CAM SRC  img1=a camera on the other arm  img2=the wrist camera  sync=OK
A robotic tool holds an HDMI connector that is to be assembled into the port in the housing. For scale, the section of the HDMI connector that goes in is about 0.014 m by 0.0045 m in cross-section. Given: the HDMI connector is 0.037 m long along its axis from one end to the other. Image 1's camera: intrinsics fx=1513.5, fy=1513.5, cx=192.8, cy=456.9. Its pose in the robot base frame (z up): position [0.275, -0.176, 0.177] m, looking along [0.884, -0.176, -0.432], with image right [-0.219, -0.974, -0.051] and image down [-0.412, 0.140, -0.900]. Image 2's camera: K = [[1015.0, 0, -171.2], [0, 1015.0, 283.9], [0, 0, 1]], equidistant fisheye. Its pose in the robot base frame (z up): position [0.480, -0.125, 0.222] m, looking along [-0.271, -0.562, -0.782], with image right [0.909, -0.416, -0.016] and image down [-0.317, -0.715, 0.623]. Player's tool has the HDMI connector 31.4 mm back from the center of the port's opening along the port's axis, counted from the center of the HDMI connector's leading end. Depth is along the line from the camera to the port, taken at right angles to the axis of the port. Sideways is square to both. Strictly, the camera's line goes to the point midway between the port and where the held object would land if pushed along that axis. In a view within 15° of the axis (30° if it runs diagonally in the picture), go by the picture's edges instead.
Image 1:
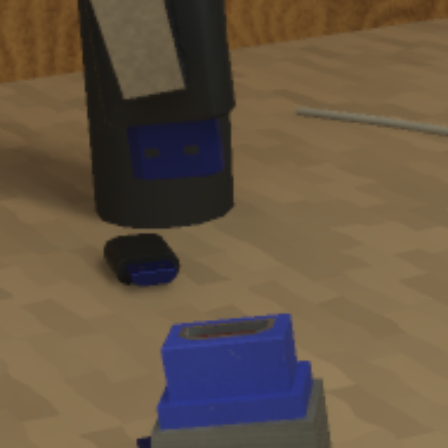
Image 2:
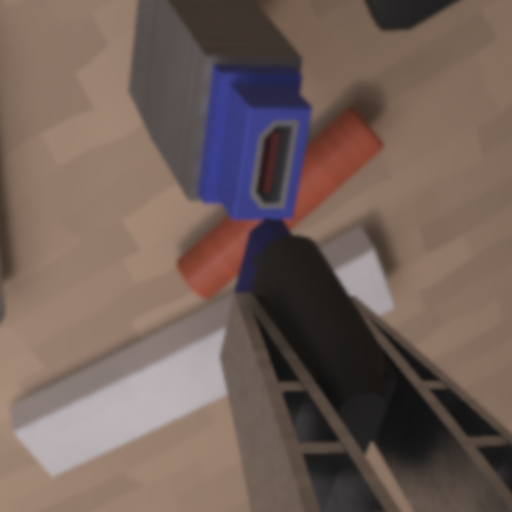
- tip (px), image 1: (178, 174)
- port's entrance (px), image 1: (226, 330)
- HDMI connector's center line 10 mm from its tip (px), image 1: (169, 110)
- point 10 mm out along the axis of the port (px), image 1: (217, 274)
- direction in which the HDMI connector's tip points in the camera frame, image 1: [0.13, 0.89, 0.43]
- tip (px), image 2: (255, 261)
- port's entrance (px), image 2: (273, 165)
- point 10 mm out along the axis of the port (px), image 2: (294, 192)
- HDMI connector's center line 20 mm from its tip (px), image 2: (303, 349)
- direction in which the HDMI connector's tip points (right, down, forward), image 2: [0.04, -0.56, 0.83]
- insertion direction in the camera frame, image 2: [0.02, -0.53, 0.84]
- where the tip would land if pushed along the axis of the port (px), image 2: (192, 162)
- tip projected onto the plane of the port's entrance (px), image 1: (209, 362)
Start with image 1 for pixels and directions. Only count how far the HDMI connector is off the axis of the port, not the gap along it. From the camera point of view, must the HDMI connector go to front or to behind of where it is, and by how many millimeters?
To behind, 14 mm
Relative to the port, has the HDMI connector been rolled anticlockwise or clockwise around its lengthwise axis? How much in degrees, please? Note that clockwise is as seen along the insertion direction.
3° clockwise
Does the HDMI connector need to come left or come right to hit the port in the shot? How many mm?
Right, 4 mm
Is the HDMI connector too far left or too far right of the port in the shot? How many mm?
Left, 4 mm
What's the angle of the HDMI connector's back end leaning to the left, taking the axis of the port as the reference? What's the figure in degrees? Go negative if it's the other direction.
-1
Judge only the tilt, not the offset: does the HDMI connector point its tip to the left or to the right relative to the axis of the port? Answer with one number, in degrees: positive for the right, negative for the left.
-1
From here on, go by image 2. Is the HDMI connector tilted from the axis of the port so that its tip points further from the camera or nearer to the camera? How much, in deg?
1° nearer
